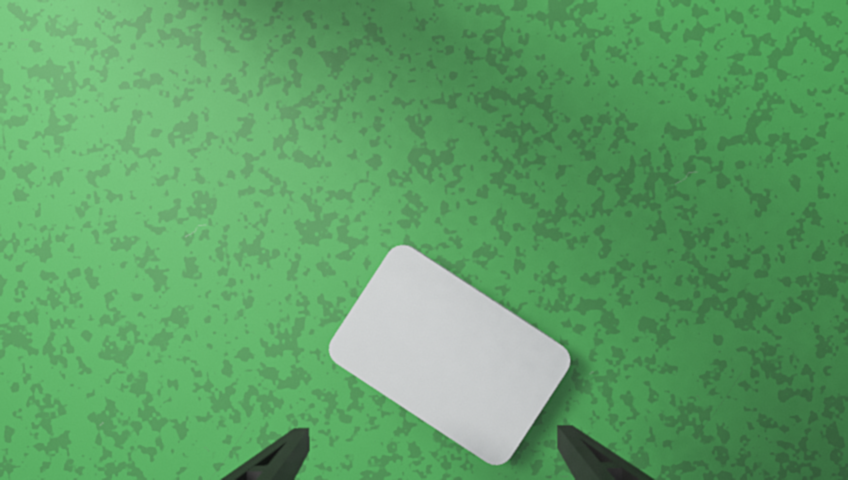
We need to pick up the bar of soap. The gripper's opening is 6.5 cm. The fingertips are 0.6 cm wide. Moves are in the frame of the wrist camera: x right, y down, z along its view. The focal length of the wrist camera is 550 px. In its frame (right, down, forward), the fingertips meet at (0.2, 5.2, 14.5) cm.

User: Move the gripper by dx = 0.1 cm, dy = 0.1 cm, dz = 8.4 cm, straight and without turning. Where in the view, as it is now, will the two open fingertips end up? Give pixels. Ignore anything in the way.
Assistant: (353, 367) and (510, 366)

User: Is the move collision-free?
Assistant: No.
